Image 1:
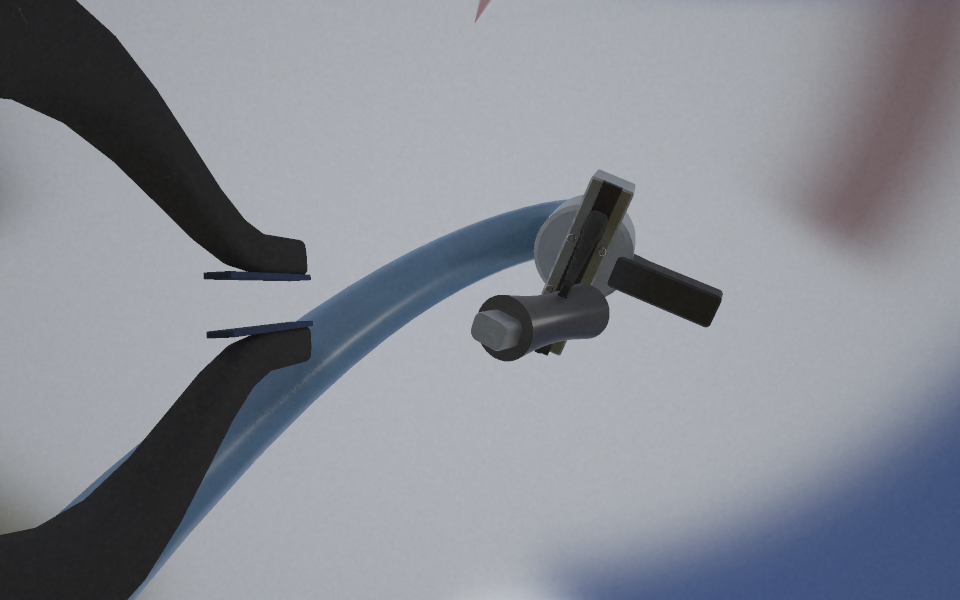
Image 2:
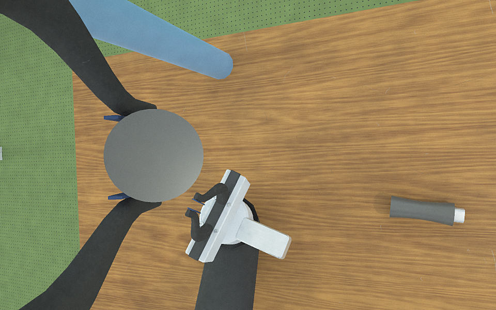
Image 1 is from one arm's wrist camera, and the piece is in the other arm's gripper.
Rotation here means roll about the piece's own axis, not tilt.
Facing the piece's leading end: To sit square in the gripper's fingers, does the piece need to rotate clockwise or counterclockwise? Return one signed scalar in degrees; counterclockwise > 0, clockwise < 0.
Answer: -6

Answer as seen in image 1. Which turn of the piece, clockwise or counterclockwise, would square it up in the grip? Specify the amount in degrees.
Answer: Clockwise, 6°

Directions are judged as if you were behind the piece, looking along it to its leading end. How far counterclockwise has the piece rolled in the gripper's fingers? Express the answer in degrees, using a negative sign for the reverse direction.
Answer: -6

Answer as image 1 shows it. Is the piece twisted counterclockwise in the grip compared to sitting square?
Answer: Yes
